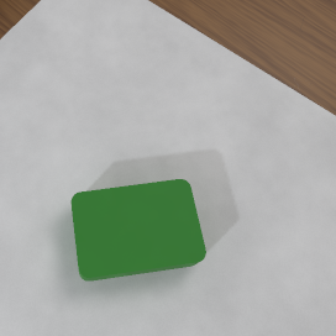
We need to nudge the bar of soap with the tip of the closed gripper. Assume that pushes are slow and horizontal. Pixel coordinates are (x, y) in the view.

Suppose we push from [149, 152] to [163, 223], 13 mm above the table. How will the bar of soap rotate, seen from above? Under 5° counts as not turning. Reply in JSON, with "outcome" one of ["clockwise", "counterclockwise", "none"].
{"outcome": "clockwise"}

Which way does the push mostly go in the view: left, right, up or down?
down
